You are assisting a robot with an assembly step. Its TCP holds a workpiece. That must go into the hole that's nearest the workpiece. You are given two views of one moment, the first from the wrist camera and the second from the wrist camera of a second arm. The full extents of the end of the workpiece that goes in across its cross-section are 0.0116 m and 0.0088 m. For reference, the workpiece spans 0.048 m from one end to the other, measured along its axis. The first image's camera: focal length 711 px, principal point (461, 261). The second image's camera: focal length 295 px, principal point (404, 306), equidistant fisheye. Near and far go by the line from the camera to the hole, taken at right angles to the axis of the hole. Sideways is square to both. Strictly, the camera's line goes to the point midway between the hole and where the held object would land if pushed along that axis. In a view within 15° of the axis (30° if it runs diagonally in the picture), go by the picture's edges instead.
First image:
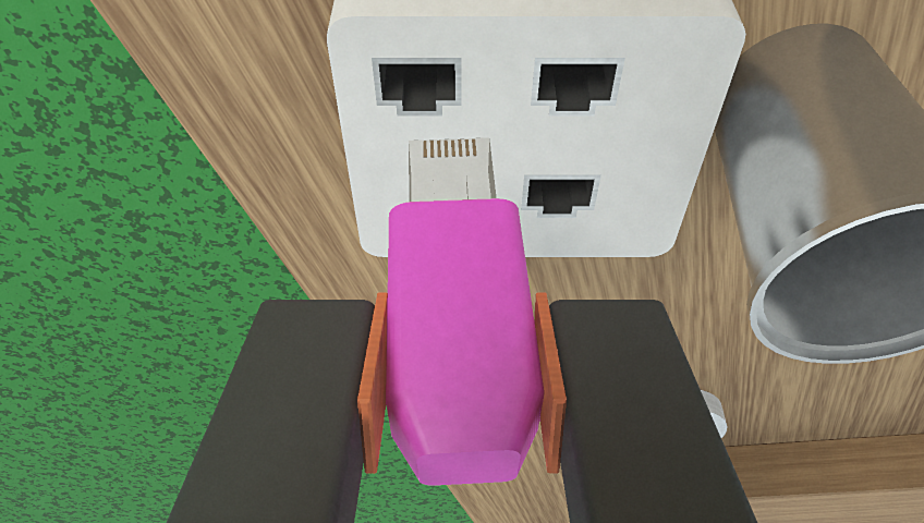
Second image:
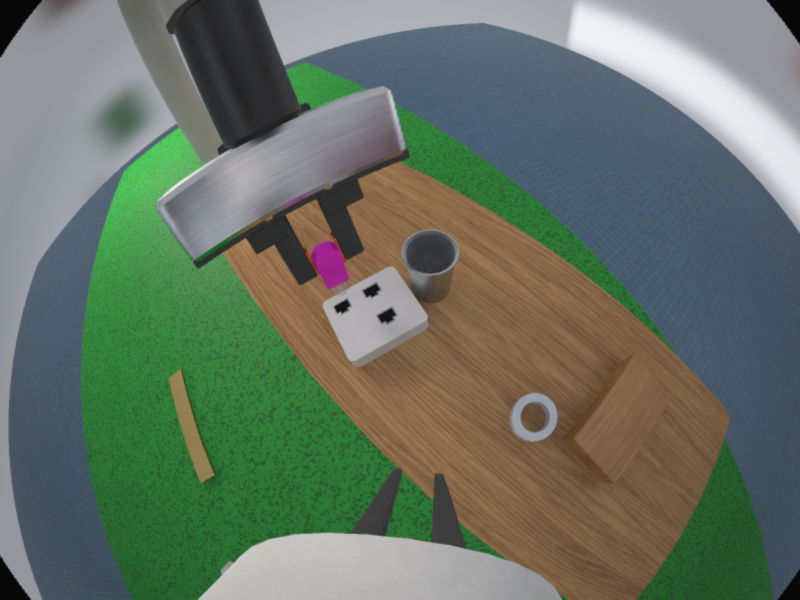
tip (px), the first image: (449, 155)
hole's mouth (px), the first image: (417, 82)
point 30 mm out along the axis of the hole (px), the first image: (409, 213)
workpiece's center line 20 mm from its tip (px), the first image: (455, 260)
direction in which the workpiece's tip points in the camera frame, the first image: [-0.05, -0.78, 0.63]
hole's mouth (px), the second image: (342, 306)
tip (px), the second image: (340, 289)
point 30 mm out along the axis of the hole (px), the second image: (330, 286)
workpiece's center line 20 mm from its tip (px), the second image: (334, 274)
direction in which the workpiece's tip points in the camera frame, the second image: [0.04, 0.46, 0.89]
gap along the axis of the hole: 19 mm
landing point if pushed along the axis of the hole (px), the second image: (347, 301)
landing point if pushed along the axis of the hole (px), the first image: (450, 76)
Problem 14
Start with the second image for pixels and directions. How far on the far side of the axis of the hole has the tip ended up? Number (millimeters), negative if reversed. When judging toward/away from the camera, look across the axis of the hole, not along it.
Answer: 1
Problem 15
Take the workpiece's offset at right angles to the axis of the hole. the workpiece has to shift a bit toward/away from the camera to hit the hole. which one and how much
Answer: toward, 1 mm
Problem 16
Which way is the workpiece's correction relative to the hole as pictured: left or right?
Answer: Left
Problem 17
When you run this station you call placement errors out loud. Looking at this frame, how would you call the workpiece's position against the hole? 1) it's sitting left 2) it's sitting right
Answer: 2
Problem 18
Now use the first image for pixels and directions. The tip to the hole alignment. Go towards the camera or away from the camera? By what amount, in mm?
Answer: 2 mm away
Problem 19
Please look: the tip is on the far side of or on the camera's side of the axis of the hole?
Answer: camera's side
